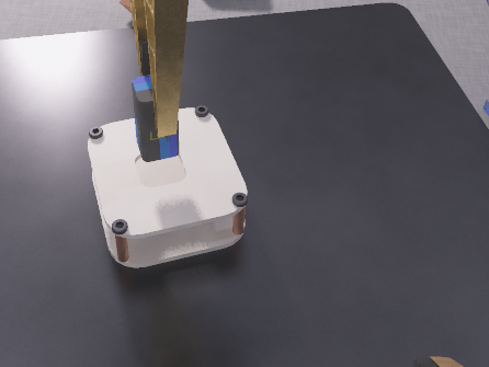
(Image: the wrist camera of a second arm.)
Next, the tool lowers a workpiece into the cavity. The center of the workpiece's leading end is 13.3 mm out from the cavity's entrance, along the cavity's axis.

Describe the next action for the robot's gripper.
It's lined up and straight, so guide it straight in.
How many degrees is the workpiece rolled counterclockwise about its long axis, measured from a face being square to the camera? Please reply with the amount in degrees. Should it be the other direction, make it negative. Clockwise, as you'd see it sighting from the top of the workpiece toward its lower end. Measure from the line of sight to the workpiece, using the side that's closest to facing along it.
12
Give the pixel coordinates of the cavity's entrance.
[160, 167]
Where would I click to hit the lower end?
[157, 146]
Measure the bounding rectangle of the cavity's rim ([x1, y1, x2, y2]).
[132, 146, 189, 189]
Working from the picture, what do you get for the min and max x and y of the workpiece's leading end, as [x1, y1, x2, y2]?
[136, 130, 179, 163]
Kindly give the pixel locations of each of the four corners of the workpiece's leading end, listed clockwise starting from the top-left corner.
[136, 137], [170, 130], [179, 155], [144, 163]
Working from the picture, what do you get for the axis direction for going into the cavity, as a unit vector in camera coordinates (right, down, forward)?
[0.04, 0.76, 0.65]
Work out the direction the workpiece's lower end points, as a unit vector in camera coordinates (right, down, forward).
[0.04, 0.76, 0.65]
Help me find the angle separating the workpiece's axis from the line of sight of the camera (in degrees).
43°
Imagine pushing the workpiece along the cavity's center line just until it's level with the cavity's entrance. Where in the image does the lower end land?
[158, 166]
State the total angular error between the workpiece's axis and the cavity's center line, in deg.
0°
